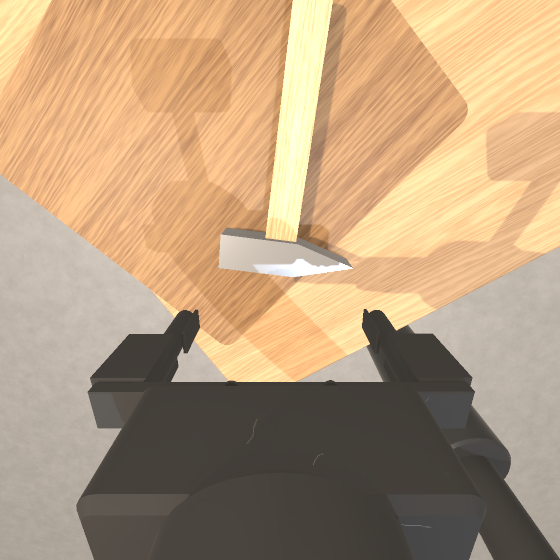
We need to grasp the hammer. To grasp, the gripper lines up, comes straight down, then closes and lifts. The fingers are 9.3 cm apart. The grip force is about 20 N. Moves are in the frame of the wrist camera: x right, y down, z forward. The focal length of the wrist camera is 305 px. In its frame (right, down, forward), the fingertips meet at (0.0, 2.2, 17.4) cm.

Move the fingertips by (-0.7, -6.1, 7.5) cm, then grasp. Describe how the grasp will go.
It's held firmly, and lifts cleanly.

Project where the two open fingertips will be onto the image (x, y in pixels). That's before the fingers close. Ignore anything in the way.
(214, 232) and (328, 232)

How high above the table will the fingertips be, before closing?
1.4 cm

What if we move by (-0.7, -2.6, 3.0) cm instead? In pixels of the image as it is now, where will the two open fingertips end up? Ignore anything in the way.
(200, 274) and (339, 274)

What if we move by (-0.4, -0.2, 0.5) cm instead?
(194, 313) and (353, 313)

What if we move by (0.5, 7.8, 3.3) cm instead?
(219, 427) and (356, 427)

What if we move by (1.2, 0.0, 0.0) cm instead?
(220, 318) and (383, 318)
